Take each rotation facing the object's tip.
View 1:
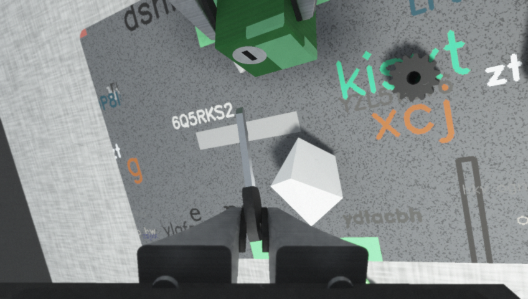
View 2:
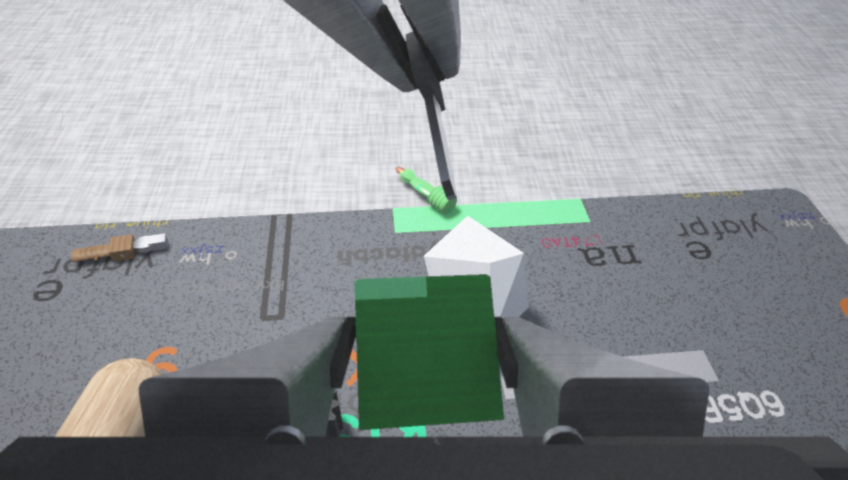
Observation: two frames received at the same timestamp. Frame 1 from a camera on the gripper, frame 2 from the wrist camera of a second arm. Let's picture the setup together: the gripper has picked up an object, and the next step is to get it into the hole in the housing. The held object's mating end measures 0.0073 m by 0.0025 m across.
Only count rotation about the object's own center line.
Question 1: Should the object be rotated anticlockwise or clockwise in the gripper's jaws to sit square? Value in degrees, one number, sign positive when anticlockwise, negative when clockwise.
9
